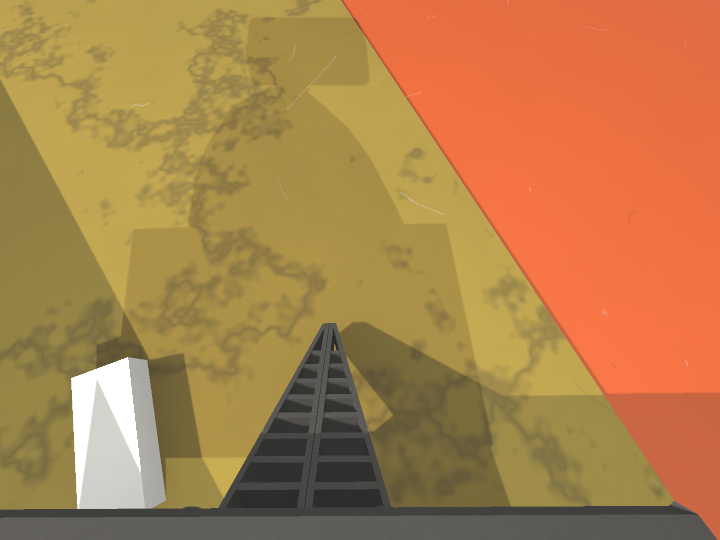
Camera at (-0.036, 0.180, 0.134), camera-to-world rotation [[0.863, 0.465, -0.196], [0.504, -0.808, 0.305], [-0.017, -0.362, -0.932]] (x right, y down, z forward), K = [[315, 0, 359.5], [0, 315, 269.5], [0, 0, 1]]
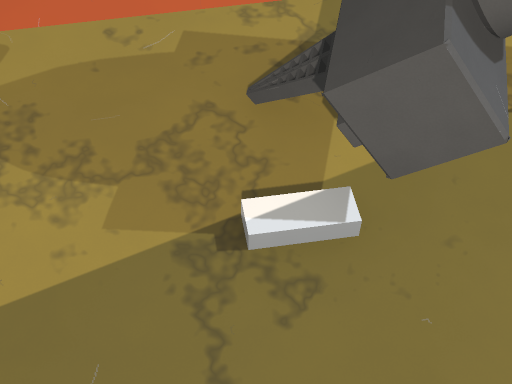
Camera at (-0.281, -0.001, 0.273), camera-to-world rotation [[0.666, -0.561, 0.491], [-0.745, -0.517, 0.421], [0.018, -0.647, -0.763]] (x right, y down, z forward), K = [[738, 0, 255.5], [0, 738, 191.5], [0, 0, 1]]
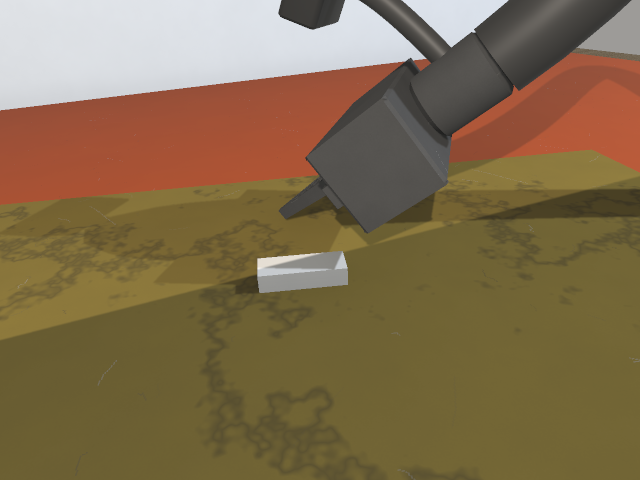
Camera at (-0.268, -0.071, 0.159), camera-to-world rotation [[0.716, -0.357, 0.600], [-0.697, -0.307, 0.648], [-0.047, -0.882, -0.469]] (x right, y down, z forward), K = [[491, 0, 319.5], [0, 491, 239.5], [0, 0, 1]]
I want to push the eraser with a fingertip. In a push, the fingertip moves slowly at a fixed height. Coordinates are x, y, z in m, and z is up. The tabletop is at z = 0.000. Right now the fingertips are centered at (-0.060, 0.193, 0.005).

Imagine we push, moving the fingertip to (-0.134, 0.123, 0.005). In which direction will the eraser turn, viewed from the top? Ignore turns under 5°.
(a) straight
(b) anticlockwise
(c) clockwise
b
